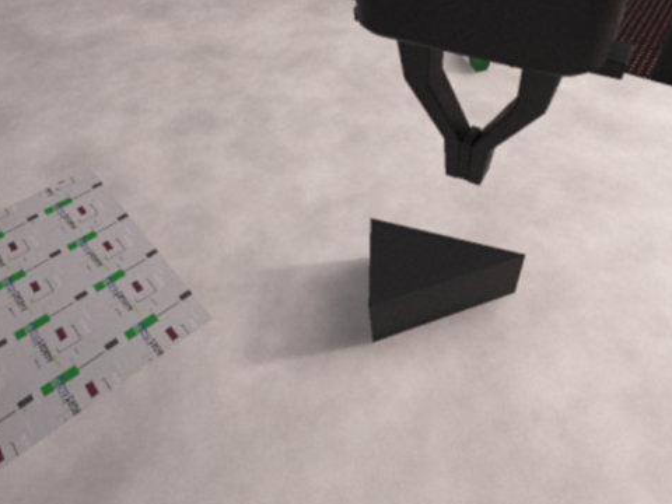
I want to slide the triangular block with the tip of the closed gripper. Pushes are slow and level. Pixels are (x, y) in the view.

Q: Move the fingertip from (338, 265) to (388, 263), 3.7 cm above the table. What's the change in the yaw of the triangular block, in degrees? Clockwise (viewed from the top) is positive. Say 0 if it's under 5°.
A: 0
